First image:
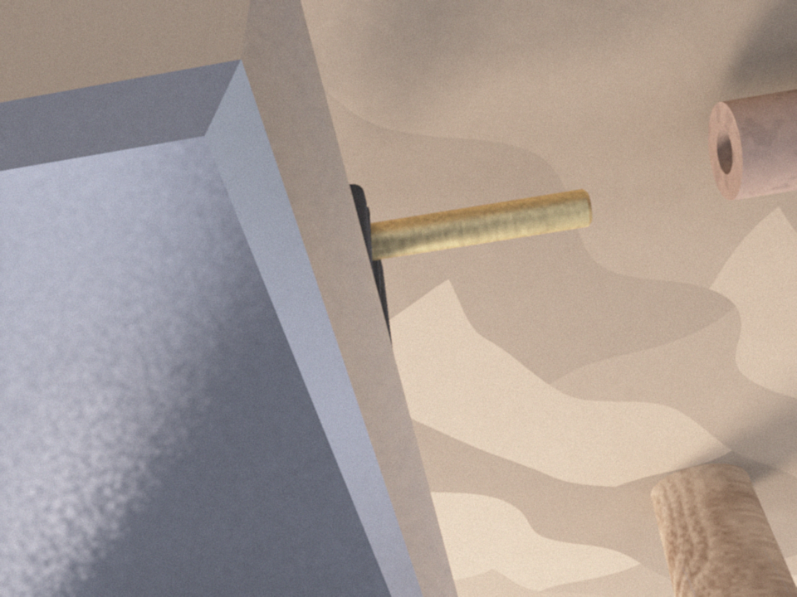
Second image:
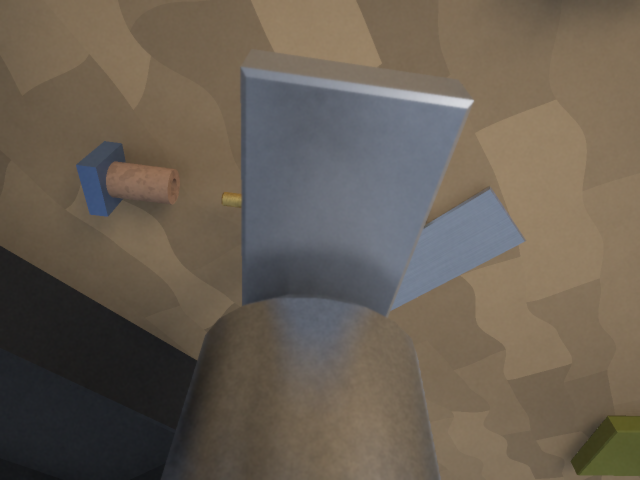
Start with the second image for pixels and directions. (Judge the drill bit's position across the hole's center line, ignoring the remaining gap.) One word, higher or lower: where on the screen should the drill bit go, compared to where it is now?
higher

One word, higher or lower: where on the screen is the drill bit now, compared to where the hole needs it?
lower

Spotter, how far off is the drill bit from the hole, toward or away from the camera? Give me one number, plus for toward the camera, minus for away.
+3.8 mm
